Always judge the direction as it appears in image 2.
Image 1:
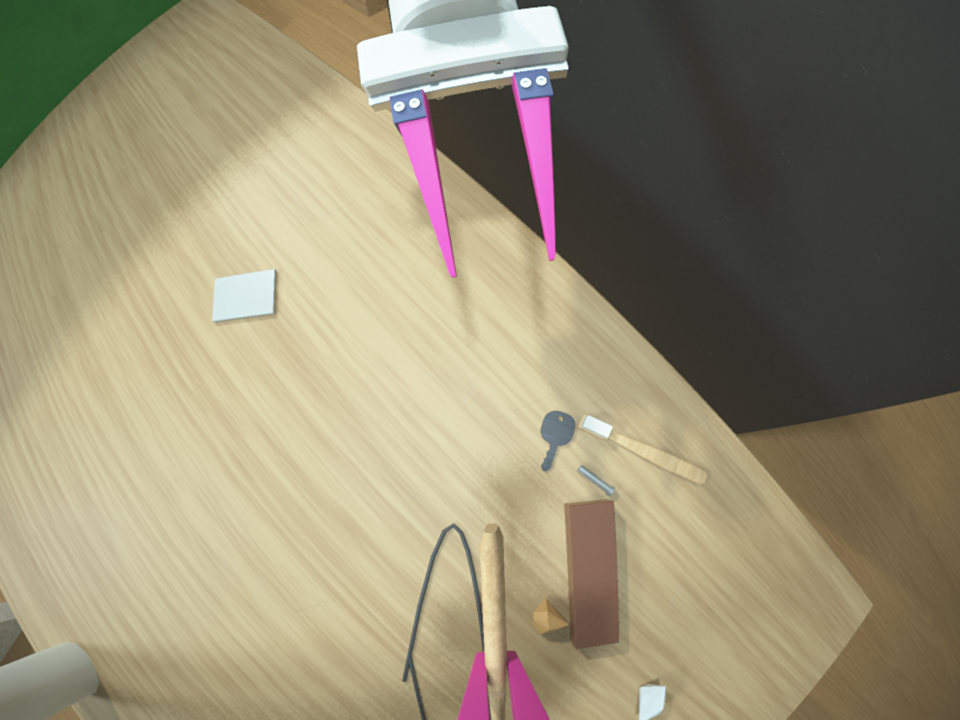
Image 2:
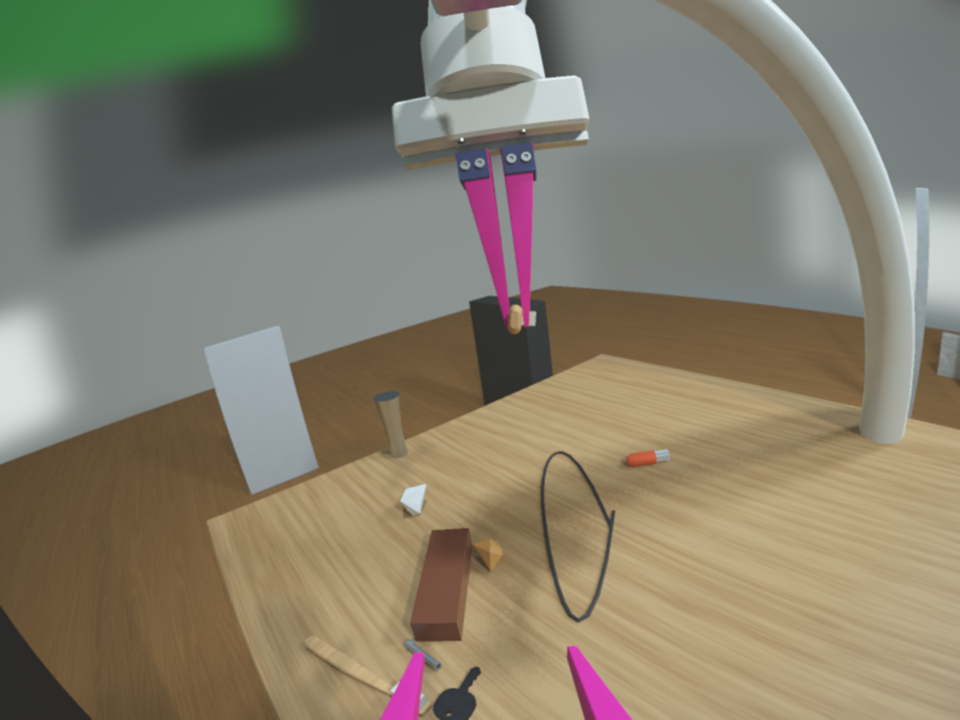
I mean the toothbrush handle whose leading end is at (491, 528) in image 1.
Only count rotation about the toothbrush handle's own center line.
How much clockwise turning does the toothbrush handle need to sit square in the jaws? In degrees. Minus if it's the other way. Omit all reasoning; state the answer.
-11
